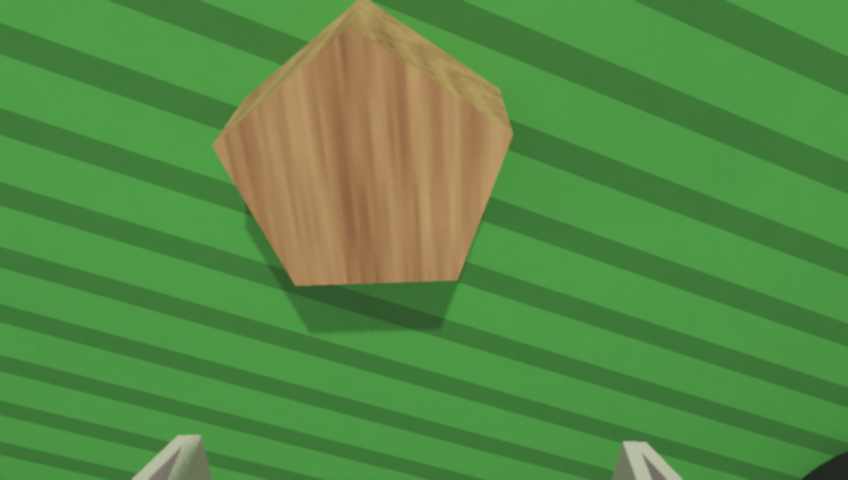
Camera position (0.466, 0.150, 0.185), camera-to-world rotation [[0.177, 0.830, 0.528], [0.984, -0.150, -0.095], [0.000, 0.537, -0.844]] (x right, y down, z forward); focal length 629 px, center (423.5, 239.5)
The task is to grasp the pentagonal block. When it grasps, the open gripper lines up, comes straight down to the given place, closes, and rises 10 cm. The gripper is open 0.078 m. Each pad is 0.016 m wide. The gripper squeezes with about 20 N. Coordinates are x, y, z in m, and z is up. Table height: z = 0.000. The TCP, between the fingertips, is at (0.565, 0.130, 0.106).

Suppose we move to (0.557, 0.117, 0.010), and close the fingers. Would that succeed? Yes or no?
Yes
